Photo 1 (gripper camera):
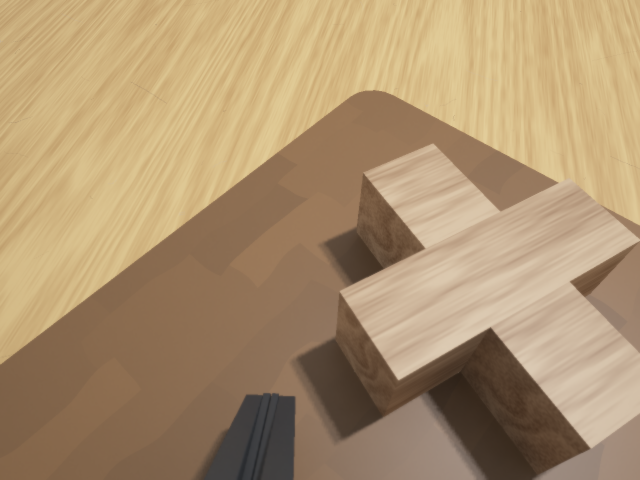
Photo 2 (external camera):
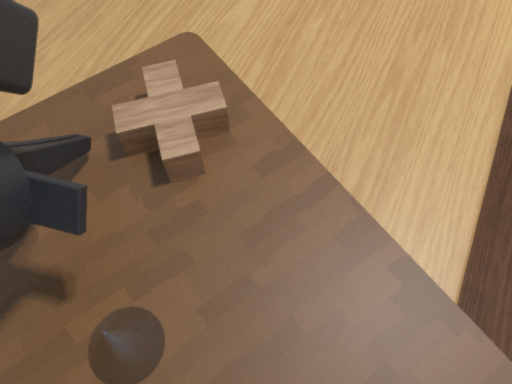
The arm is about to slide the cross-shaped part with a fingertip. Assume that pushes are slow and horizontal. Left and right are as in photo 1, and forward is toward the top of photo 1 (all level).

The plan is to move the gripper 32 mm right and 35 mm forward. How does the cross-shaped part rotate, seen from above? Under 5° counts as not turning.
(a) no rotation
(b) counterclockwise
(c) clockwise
c

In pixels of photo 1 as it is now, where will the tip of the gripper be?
[397, 276]

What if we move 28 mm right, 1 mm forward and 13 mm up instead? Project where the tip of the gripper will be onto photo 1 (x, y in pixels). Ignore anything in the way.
[402, 389]

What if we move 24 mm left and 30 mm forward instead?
[187, 294]

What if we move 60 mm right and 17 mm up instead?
[565, 387]

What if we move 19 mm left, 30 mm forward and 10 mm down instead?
[212, 310]

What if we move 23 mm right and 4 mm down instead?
[369, 416]
